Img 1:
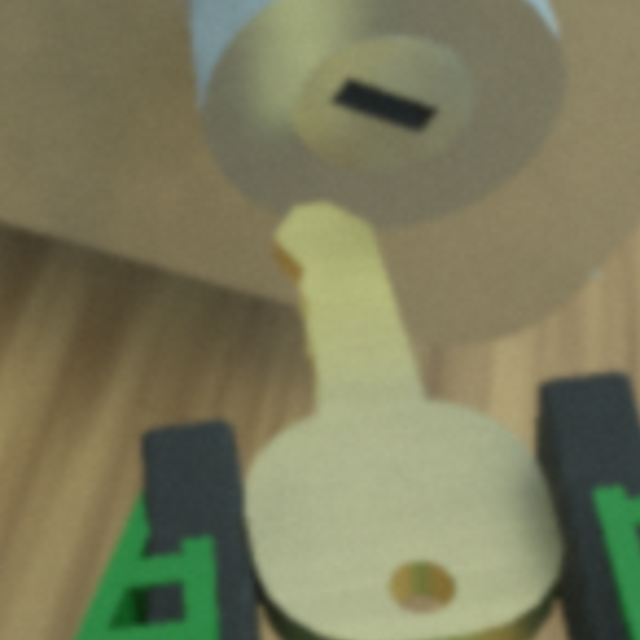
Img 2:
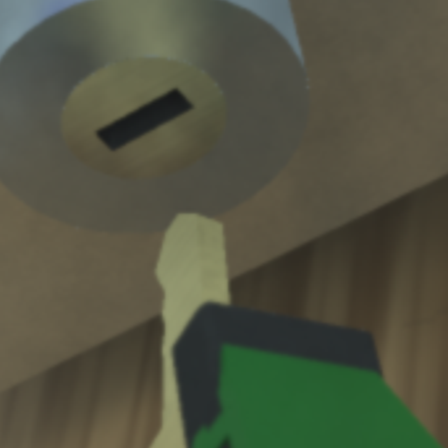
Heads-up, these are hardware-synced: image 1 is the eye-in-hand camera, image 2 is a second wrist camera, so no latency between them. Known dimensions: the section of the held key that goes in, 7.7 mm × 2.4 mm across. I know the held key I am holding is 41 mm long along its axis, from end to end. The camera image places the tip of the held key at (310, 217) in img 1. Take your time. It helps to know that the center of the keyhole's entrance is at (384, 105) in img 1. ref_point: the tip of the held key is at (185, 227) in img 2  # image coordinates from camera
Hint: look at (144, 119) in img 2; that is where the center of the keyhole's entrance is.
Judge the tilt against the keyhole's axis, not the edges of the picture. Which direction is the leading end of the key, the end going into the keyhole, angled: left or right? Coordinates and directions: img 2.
right
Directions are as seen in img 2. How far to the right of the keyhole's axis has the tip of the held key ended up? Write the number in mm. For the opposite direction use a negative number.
2.1
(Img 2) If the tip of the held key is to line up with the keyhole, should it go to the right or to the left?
left
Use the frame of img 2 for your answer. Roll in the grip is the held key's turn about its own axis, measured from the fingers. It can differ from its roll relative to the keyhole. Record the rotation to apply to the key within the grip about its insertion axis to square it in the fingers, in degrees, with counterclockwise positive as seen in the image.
+4°
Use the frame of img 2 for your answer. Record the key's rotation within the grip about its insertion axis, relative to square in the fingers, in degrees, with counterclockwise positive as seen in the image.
-4°
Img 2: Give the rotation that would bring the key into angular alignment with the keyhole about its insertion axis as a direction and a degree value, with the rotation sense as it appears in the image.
clockwise 29 deg
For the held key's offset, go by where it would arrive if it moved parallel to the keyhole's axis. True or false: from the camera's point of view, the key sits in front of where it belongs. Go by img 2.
False
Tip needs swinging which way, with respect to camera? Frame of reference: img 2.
Toward the camera.
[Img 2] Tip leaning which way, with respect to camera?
Away from the camera.
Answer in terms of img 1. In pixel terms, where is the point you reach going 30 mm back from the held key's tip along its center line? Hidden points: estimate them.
(397, 520)
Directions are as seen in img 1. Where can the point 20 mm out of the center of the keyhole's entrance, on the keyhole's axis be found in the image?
(427, 307)
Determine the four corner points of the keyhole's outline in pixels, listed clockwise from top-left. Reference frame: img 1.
(347, 76), (440, 108), (420, 133), (328, 102)
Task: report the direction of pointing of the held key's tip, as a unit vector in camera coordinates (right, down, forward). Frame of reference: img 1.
[-0.16, -0.62, 0.77]
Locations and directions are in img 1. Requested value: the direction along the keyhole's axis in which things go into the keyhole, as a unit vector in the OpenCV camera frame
[-0.10, -0.70, 0.70]
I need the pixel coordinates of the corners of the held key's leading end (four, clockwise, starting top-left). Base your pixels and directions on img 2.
(178, 213), (204, 222), (191, 241), (166, 232)
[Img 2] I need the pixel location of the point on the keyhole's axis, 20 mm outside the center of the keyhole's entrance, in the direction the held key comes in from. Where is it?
(168, 301)
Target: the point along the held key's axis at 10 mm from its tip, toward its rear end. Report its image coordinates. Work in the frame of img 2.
(190, 308)
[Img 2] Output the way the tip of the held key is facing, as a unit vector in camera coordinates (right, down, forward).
[0.01, -0.63, 0.78]
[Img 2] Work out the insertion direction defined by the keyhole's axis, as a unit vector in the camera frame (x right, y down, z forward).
[-0.07, -0.71, 0.71]
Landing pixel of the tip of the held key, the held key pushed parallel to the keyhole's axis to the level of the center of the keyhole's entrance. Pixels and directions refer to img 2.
(179, 188)
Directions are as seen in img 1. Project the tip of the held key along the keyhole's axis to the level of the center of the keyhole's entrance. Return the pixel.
(303, 174)
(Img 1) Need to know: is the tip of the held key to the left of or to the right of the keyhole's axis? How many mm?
left, 7.0 mm
